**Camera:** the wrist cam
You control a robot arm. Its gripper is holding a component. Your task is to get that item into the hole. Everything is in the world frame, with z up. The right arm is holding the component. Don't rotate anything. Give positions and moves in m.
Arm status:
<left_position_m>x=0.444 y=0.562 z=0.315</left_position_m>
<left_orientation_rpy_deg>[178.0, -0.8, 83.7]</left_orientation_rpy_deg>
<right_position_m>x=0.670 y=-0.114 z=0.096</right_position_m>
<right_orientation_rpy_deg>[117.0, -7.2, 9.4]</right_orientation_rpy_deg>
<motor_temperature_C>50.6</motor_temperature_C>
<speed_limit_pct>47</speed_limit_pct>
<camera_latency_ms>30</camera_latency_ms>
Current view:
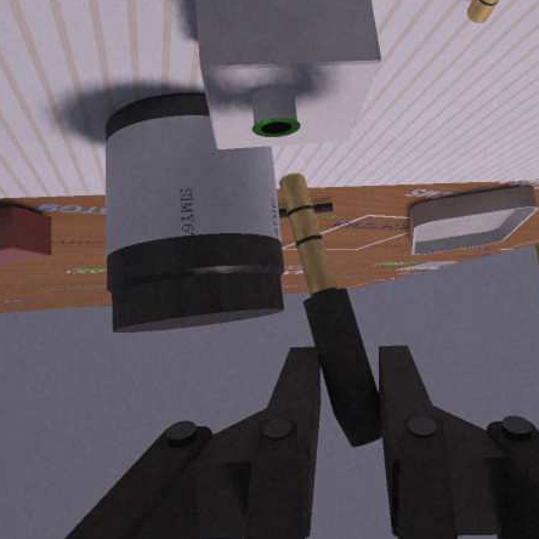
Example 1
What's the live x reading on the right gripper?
0.670
